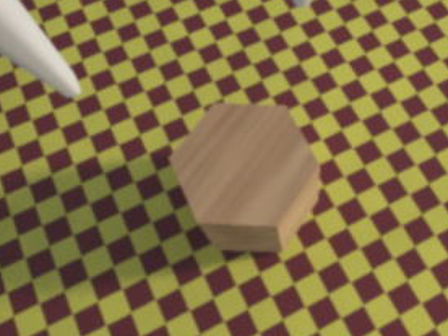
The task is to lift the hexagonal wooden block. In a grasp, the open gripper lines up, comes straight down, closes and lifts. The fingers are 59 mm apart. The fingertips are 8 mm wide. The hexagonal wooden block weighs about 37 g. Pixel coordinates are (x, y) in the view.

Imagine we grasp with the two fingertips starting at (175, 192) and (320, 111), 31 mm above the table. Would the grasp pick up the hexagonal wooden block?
Yes
